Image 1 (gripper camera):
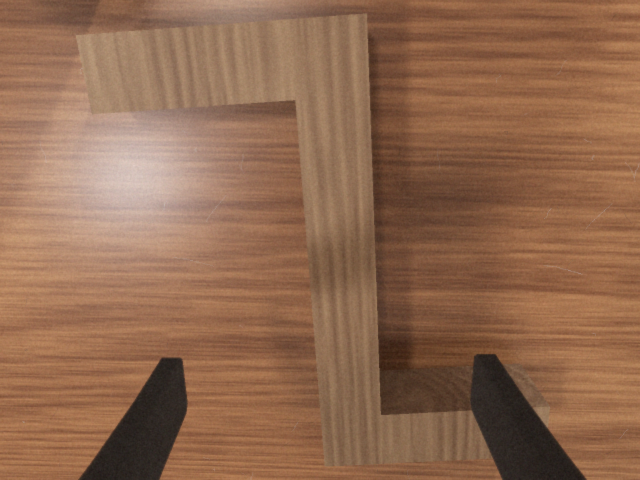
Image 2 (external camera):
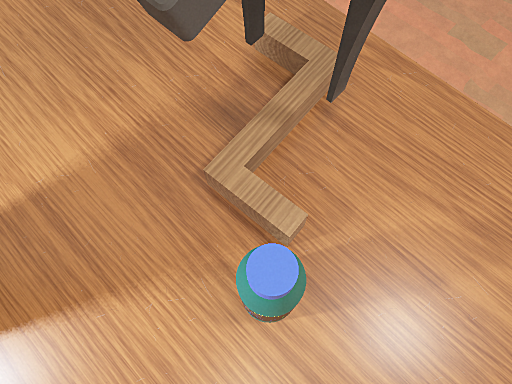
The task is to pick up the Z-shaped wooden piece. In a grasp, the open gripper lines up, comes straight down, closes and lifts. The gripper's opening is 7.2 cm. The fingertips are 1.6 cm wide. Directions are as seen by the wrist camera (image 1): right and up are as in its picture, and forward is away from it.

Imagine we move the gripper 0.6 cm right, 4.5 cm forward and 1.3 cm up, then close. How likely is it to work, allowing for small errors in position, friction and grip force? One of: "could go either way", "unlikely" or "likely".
unlikely
